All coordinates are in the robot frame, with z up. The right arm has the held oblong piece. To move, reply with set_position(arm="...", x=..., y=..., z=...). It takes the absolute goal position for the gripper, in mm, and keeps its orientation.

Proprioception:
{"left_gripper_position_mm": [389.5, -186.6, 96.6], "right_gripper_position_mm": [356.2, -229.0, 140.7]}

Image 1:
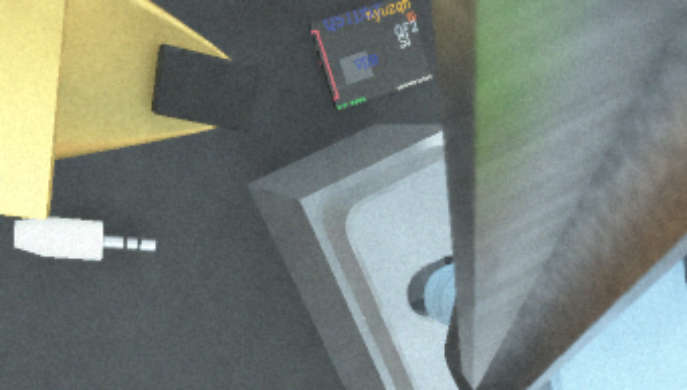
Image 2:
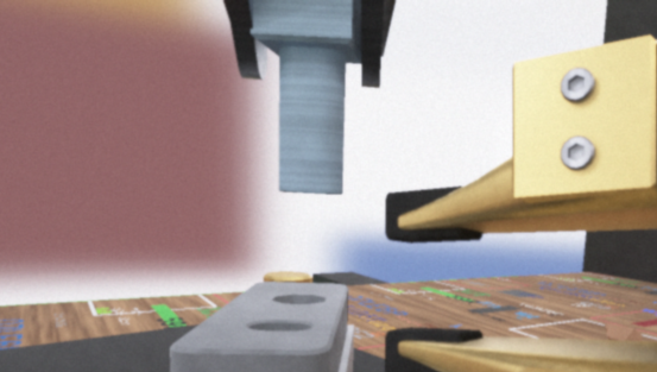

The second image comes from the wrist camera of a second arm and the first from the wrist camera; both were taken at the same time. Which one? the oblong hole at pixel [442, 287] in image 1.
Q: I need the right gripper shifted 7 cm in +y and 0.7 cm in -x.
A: set_position(arm="right", x=349.2, y=-159.0, z=140.7)
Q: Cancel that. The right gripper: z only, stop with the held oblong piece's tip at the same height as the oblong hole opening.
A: set_position(arm="right", x=356.2, y=-229.0, z=103.3)
